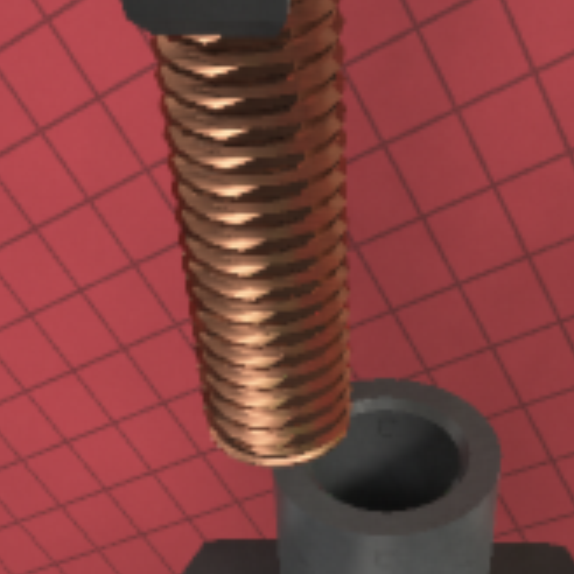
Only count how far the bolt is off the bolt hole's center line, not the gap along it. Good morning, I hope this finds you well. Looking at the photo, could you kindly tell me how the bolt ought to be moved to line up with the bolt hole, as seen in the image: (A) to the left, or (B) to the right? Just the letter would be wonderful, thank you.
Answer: B
